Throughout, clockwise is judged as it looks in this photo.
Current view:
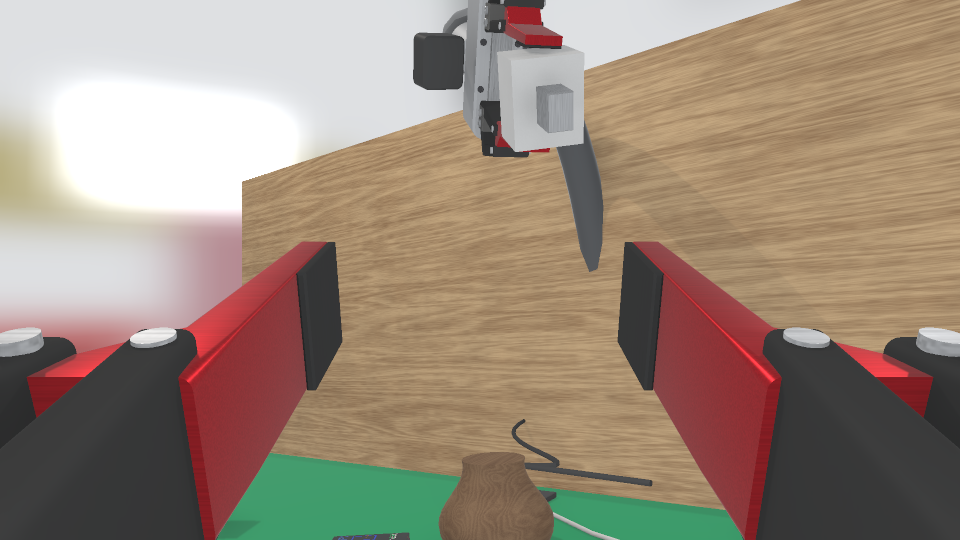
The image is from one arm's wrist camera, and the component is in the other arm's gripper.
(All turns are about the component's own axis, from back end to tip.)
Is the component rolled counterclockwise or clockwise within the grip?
counterclockwise

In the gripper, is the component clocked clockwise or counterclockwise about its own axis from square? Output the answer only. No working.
counterclockwise

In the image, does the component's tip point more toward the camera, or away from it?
toward
